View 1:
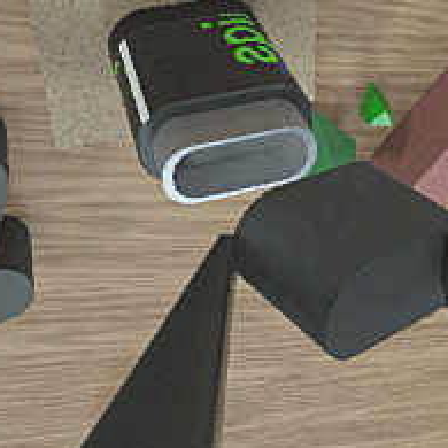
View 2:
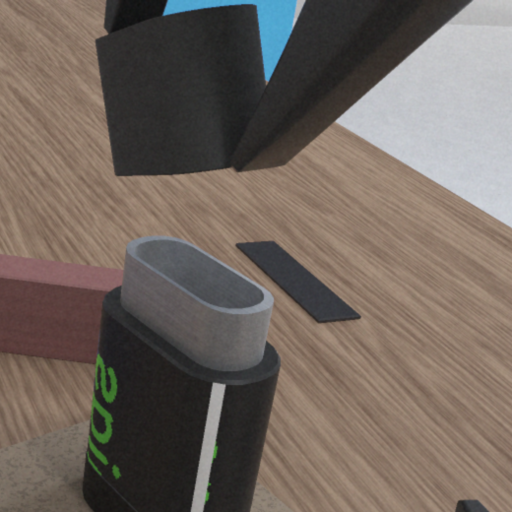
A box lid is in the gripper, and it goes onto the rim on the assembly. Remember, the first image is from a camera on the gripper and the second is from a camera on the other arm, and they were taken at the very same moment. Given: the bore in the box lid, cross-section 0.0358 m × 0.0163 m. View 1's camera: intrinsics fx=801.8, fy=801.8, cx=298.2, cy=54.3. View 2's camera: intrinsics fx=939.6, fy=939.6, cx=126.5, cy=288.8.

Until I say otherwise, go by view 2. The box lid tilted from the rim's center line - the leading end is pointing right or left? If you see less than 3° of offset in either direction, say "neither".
right
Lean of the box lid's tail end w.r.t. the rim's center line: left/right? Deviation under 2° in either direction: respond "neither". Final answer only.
left
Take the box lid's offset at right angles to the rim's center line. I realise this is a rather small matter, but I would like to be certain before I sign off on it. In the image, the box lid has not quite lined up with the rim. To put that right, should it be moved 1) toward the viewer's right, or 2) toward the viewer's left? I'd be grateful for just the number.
1
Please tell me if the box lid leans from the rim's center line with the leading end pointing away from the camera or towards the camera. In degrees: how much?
towards, 15.4°
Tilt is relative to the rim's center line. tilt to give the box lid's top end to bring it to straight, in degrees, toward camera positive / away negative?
+15.4°
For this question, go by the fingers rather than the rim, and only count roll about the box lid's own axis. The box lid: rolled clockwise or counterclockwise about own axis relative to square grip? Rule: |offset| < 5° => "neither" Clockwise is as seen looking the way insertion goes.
clockwise
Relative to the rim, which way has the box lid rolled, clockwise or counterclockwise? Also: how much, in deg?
clockwise, 11.5°
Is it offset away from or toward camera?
Away
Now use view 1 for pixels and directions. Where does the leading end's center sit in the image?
[309, 217]
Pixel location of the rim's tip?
[242, 165]
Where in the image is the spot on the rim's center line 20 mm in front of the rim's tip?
[268, 224]
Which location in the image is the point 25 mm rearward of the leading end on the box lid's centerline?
[399, 282]
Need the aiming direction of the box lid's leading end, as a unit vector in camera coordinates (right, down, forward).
[-0.65, -0.35, 0.67]
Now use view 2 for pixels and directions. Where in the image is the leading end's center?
[190, 167]
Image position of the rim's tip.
[197, 272]
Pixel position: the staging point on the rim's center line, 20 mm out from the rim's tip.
[212, 173]
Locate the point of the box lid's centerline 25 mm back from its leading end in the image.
[172, 33]
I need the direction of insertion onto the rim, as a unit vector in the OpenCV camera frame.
[-0.10, 0.89, 0.45]
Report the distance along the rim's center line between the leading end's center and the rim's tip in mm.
17.5 mm
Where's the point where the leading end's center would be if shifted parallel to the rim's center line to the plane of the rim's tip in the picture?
[178, 250]
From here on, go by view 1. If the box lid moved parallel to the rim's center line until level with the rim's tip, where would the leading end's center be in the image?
[283, 167]
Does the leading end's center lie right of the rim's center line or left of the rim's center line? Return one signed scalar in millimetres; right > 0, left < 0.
+7.9
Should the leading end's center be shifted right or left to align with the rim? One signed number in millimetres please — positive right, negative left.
-7.9
